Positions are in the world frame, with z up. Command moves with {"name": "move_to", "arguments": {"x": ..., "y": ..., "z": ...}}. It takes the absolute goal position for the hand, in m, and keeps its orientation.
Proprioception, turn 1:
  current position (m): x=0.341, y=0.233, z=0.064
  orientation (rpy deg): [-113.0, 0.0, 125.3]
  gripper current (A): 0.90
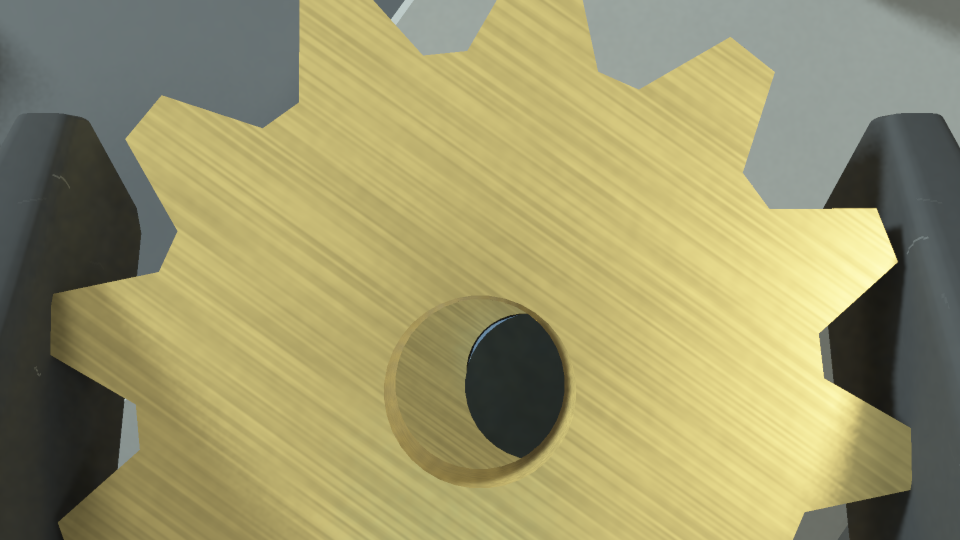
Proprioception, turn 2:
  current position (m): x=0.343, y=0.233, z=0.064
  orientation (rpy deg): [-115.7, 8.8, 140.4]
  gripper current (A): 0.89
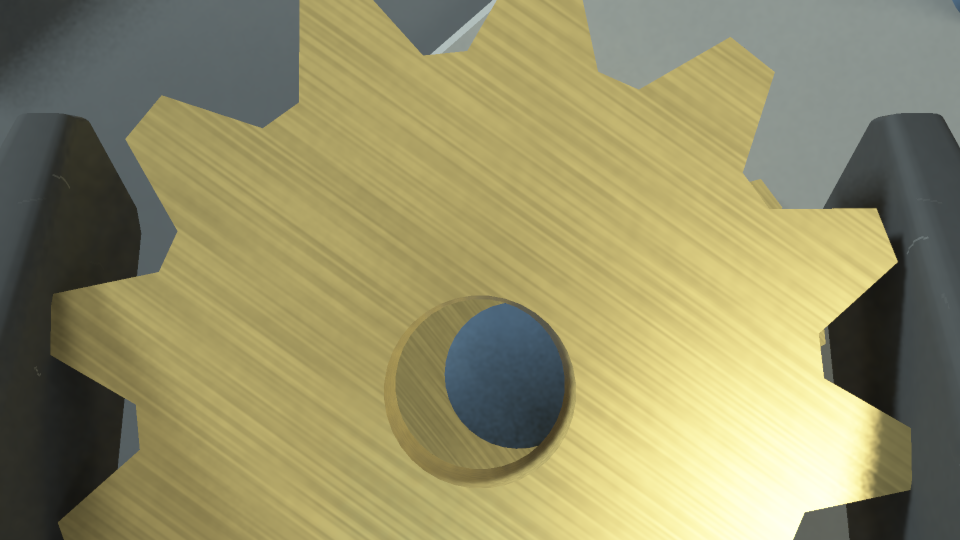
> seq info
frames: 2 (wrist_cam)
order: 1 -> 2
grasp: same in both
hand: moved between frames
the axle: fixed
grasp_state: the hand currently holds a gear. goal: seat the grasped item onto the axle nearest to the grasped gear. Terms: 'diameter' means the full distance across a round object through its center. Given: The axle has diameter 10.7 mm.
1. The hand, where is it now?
x=0.343, y=0.233, z=0.064
